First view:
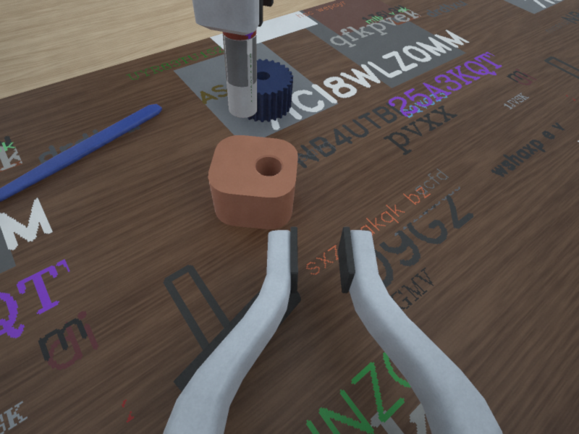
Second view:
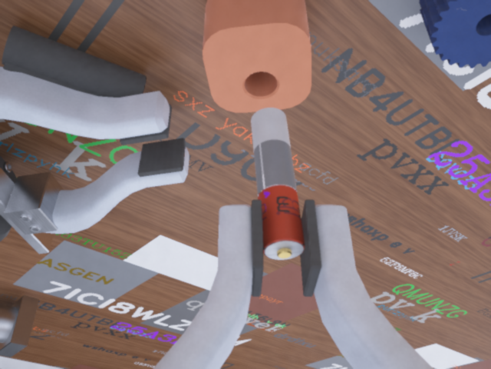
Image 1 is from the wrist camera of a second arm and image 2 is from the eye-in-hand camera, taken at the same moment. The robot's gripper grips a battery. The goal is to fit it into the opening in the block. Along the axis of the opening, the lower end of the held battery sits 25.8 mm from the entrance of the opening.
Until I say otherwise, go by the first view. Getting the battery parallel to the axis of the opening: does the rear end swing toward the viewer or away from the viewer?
toward
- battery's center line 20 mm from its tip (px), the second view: (274, 172)
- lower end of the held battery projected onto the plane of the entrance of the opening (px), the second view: (265, 61)
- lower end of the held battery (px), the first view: (243, 110)
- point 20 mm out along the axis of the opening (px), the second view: (262, 128)
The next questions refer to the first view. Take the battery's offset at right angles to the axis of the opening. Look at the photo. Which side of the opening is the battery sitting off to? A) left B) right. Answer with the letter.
A
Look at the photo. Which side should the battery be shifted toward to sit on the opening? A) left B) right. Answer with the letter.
B
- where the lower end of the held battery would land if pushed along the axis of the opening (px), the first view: (246, 158)
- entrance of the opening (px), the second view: (260, 85)
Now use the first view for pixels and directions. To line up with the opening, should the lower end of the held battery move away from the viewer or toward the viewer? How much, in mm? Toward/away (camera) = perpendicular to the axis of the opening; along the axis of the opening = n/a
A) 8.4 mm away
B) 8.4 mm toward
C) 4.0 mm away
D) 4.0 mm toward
D
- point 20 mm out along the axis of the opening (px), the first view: (269, 129)
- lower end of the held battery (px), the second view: (268, 119)
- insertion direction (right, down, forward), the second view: [0.00, -0.81, 0.59]
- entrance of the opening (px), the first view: (268, 165)
